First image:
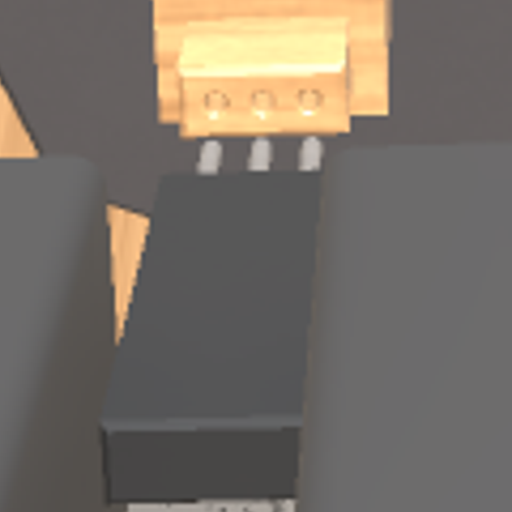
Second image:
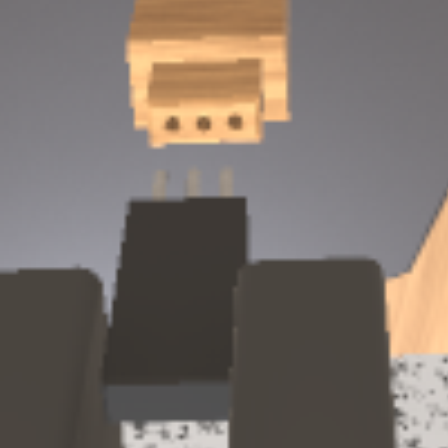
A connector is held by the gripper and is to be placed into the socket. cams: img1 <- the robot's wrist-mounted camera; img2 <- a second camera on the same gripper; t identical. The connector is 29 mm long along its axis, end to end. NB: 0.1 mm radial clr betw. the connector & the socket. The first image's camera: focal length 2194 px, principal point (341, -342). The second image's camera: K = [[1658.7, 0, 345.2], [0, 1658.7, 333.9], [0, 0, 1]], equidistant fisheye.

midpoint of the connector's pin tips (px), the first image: (262, 147)
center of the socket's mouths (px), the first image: (262, 103)
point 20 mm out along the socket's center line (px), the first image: (234, 281)
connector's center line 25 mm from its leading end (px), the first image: (221, 413)
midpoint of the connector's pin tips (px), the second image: (194, 173)
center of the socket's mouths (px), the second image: (204, 123)
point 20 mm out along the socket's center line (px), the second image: (190, 258)
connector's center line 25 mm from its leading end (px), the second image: (173, 368)
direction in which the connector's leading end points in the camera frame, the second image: [-0.02, -0.58, 0.81]
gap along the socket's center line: 7.0 mm
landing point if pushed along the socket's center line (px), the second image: (198, 130)
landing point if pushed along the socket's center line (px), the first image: (270, 92)
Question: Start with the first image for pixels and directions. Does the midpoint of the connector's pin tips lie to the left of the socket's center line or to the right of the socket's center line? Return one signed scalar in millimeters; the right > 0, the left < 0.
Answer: 0.3
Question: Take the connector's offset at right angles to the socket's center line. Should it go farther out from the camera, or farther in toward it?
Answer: Farther out from the camera, 0.7 mm.
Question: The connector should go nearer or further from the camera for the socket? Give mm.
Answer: Further, 0.7 mm.
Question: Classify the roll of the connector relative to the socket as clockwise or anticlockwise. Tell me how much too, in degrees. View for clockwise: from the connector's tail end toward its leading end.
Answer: 0°
